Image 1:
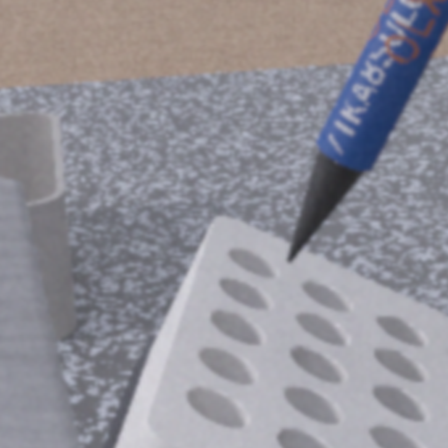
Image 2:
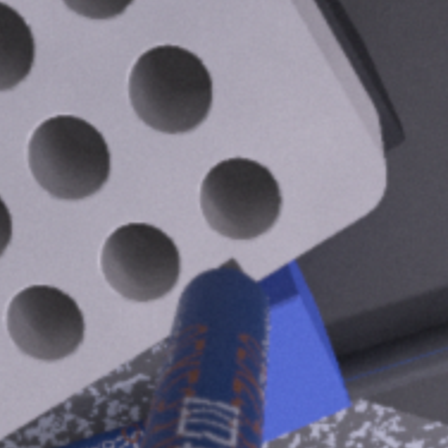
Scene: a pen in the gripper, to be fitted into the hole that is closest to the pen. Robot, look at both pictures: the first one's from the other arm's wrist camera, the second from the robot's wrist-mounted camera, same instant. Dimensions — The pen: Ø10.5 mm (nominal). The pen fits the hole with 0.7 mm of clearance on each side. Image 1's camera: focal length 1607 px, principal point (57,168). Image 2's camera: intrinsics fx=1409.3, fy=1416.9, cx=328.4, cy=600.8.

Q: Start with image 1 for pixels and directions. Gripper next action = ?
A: Move the pen 1 mm to the far side. Then push it straight in.
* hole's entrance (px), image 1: (217,406)
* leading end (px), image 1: (288,261)
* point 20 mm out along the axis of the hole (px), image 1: (263,315)
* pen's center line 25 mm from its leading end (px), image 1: (353,138)
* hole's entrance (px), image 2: (239,199)
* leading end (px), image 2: (232,262)
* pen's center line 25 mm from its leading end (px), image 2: (222,322)
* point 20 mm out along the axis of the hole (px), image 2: (231,237)
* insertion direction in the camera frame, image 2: [0.00, -0.50, 0.87]
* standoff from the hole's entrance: 31 mm
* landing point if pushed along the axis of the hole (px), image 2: (245,199)
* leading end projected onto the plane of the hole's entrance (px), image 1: (215,407)
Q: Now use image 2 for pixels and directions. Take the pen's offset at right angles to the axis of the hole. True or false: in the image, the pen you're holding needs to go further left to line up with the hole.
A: True
